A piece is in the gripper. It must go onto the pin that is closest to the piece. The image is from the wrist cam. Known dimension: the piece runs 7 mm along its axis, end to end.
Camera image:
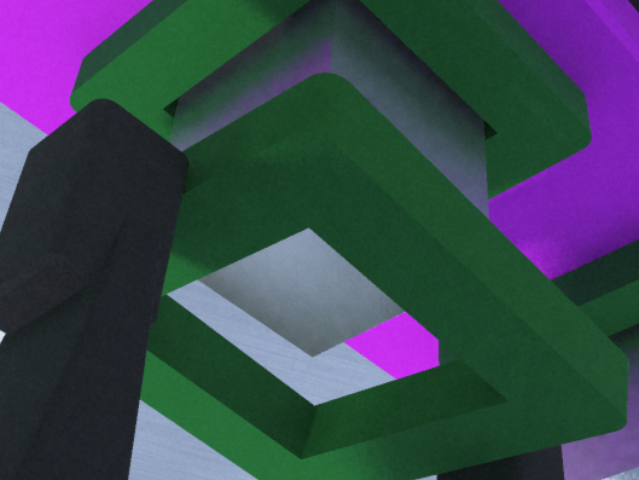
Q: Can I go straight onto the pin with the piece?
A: Not yet. Swing the piece's back end 8° to the right and 2° toward the viewer, pivoting on its leading end. Then guide it straight on.
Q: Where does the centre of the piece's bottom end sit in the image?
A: (319, 303)
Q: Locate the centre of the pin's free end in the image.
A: (316, 271)
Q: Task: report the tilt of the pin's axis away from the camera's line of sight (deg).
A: 50°
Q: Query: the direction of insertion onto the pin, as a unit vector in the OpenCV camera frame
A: [0.06, -0.75, 0.66]
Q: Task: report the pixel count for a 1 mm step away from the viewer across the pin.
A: 6.2
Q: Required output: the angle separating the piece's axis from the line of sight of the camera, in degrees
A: 54°
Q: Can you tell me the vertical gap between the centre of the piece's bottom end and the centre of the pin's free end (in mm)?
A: 4.5 mm
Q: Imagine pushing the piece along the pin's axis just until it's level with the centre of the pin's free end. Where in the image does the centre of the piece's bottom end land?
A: (322, 268)
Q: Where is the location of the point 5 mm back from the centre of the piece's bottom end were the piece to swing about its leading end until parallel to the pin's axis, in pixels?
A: (316, 344)
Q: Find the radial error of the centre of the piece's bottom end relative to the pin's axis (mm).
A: 0.8 mm
